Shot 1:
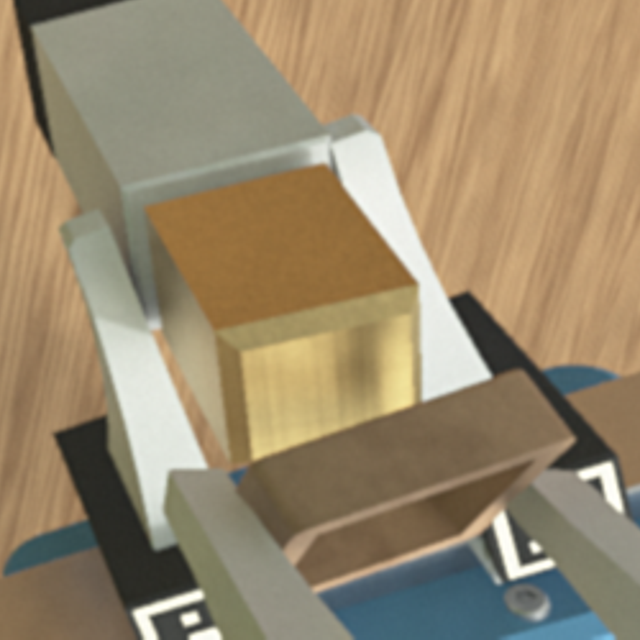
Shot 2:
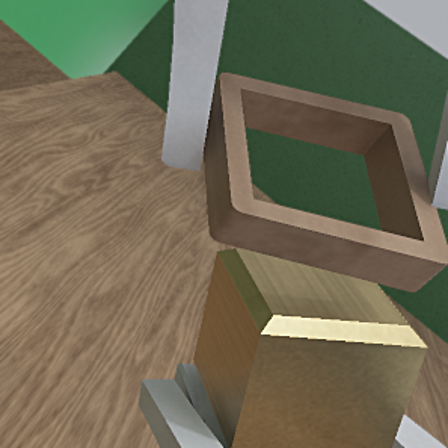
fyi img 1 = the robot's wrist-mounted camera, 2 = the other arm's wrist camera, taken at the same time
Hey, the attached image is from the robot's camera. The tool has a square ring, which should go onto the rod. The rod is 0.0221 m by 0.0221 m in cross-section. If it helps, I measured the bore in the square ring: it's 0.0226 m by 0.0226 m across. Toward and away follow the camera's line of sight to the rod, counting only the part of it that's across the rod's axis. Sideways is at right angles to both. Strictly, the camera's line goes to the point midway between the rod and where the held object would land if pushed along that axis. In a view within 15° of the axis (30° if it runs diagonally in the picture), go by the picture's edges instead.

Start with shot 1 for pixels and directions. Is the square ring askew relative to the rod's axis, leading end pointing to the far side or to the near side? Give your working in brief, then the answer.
If it were straight, the square ring would be seen about 53° from end-on
It's seen about 78° from end-on
Its rear end leans 78 - 53 = 25° to the far side, so its leading end points to the near side
So: near side
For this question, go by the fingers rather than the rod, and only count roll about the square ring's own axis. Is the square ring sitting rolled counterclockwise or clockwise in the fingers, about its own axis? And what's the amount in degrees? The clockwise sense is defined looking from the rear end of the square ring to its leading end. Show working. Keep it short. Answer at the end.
Across its leading end, its midline runs from (220, 511) to (476, 422)
Square in the fingers, that would run from (226, 503) to (468, 430)
So it's rolled about 9° counterclockwise
So: counterclockwise, 9°
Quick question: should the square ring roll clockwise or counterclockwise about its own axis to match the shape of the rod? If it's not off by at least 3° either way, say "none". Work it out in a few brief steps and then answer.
Across its leading end, its midline runs from (220, 511) to (476, 422)
Matched to the rod, that would run from (218, 515) to (480, 417)
So it's rolled about 6° clockwise
So: counterclockwise
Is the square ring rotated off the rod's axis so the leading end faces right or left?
left
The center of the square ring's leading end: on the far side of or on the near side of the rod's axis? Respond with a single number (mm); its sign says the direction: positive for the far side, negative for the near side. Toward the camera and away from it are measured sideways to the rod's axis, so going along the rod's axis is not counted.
-5.1
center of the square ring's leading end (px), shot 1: (349, 466)
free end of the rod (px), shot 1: (329, 390)
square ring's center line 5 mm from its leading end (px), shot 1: (379, 512)
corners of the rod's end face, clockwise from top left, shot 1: (240, 352), (410, 313), (414, 427), (253, 462)
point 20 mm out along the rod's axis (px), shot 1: (420, 534)
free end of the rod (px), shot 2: (316, 284)
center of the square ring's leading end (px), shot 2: (299, 191)
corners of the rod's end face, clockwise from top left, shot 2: (235, 248), (354, 256), (409, 325), (273, 315)
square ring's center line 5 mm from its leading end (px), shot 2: (316, 170)
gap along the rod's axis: 13.6 mm
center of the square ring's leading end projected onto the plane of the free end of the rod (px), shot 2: (279, 267)
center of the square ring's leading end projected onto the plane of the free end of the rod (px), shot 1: (291, 372)
